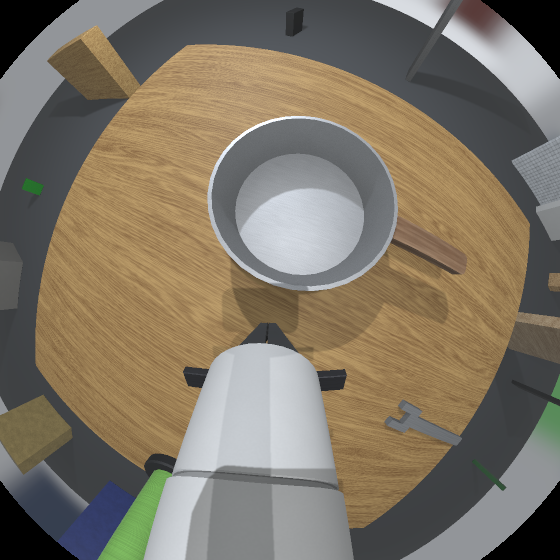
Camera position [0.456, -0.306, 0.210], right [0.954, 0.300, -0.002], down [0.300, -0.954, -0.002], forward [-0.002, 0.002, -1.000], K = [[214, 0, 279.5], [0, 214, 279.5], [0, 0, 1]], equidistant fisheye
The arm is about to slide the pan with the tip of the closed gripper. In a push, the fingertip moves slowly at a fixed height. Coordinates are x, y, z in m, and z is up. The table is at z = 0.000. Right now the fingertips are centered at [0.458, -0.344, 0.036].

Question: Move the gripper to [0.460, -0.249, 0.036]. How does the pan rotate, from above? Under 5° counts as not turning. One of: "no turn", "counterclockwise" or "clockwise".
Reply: no turn

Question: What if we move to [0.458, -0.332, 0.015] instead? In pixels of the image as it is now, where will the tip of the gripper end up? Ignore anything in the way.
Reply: [273, 308]

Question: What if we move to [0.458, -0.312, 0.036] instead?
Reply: [280, 288]

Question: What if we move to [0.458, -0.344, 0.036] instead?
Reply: [268, 325]
